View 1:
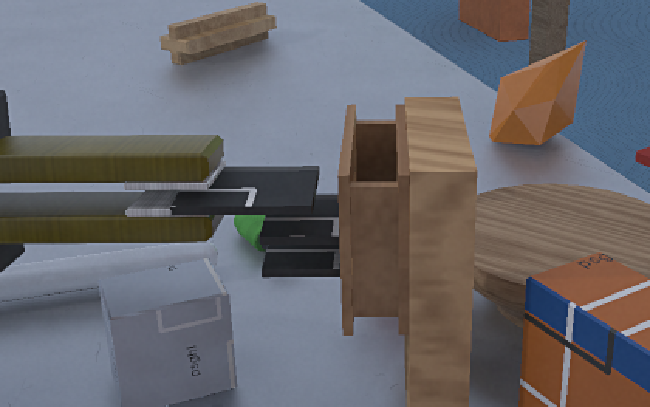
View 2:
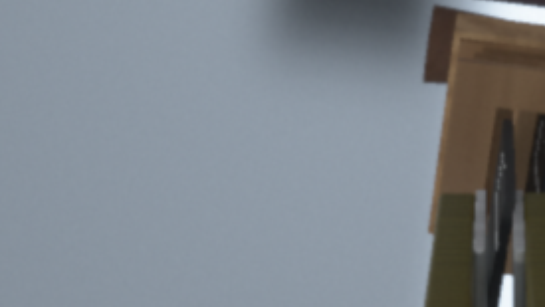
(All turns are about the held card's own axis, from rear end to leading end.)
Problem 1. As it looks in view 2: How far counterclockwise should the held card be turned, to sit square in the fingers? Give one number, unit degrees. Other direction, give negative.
8

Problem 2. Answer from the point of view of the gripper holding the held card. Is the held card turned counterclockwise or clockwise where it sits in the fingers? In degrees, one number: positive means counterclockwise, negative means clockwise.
-8

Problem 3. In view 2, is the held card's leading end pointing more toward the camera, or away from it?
away
